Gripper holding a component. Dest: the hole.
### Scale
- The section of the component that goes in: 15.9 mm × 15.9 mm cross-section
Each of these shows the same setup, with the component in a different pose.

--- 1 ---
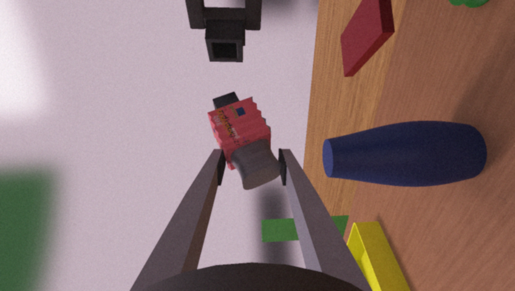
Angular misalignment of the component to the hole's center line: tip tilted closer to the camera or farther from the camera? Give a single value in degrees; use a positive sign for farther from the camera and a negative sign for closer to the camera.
16
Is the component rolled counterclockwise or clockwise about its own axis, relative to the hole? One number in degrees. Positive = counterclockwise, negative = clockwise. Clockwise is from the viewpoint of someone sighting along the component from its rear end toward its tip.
1
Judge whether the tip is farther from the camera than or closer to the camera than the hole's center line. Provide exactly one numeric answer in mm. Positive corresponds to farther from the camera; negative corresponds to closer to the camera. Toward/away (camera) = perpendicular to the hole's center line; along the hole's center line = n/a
10
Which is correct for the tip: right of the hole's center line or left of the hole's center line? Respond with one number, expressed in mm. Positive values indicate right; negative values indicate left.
1
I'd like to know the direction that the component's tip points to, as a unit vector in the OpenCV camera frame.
[-0.41, -0.77, 0.49]

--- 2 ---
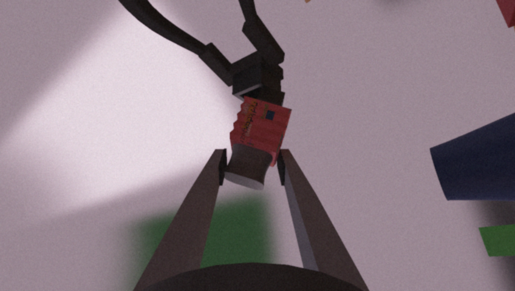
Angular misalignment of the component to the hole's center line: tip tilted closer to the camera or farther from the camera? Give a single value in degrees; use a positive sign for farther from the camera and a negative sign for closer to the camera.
2
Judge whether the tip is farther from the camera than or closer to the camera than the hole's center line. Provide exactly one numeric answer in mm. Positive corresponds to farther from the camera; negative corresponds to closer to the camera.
-5
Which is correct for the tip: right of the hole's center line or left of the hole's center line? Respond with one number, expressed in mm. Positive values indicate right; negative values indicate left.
11
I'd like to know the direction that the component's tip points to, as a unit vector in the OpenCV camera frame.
[0.30, -0.88, 0.38]
